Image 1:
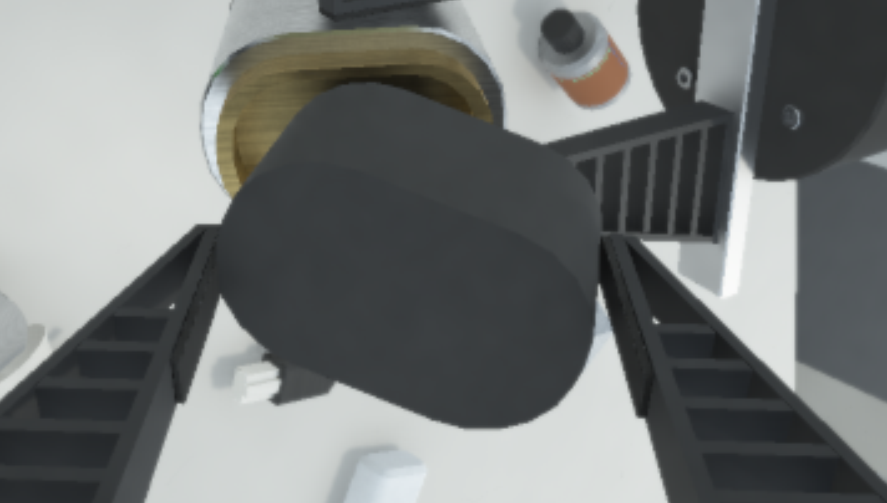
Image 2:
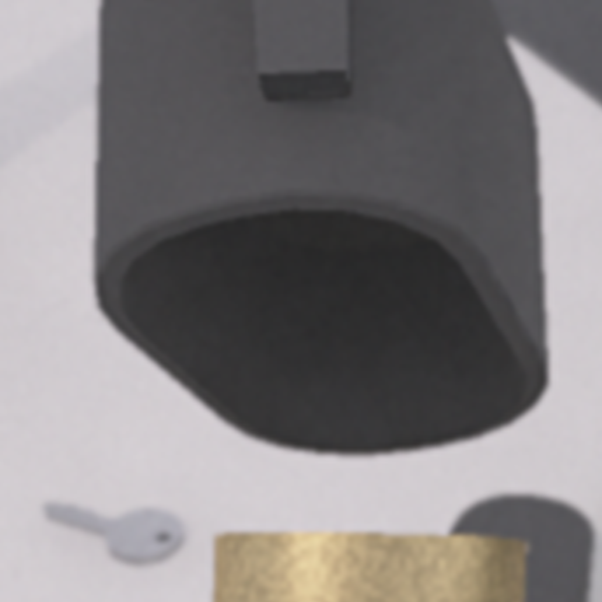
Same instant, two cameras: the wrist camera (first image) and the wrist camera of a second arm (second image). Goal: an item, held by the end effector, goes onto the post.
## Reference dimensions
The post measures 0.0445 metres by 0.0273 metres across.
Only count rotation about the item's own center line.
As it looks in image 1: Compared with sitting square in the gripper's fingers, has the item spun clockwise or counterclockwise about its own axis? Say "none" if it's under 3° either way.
Clockwise
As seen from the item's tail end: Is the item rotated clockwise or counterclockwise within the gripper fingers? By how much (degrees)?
17° clockwise
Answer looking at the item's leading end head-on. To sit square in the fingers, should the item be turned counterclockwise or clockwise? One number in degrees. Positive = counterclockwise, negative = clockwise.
-17
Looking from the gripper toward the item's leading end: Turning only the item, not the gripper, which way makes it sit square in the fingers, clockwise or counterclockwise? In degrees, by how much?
17° counterclockwise
